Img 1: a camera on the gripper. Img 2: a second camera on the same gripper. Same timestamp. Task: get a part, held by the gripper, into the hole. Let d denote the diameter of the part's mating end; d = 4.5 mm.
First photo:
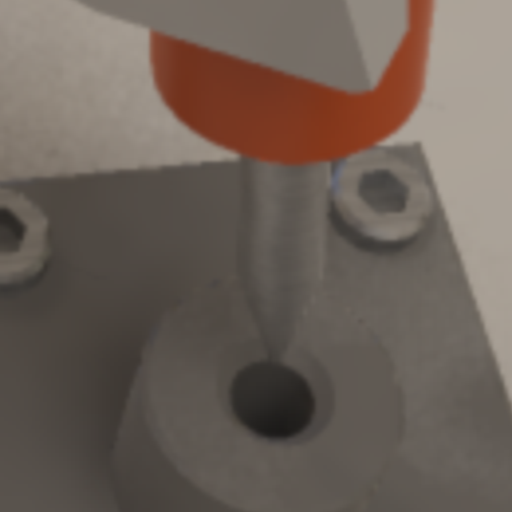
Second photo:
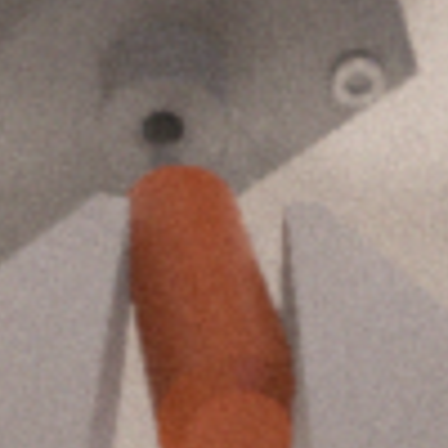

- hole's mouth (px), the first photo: [276, 391]
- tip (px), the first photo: [275, 359]
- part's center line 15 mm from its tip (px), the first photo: [285, 145]
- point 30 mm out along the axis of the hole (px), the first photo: [437, 32]
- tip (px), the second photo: [158, 148]
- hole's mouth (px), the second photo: [163, 133]
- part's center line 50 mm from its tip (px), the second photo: [219, 371]
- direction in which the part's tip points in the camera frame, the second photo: [-0.11, -0.44, 0.89]
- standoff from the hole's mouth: 3.8 mm
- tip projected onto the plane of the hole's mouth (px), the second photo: [157, 128]
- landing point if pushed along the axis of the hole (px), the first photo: [260, 394]
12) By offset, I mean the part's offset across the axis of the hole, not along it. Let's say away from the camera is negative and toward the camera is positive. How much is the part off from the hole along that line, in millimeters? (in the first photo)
+0.6 mm
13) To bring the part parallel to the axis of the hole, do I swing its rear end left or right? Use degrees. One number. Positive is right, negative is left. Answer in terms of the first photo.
14.0
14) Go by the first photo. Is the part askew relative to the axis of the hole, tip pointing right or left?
right
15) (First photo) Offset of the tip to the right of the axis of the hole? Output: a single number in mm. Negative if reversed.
-0.7
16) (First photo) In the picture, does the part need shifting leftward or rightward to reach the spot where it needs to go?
It needs shifting rightward.
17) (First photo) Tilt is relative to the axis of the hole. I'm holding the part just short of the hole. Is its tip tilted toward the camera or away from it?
Toward the camera.
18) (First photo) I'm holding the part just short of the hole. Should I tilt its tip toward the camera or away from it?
Away from the camera.
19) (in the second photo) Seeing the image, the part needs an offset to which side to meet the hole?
The right
